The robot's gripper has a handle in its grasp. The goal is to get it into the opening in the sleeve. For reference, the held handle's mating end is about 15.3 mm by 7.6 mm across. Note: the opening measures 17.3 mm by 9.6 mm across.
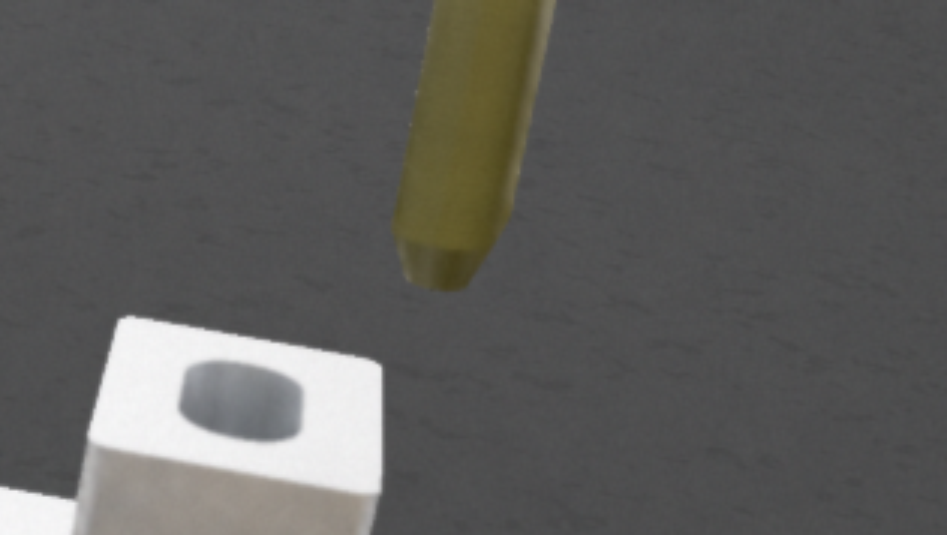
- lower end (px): (441, 273)
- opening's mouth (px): (242, 399)
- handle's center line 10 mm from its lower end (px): (467, 142)
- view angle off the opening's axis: 70°
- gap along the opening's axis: 12.1 mm
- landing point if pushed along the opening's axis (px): (405, 422)
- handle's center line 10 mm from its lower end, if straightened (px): (472, 143)
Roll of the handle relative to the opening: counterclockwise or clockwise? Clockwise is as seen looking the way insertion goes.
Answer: clockwise
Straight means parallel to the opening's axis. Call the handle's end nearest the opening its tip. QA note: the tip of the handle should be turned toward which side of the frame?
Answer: Left
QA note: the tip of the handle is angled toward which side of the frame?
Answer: Right
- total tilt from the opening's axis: 2°
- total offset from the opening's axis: 12.7 mm
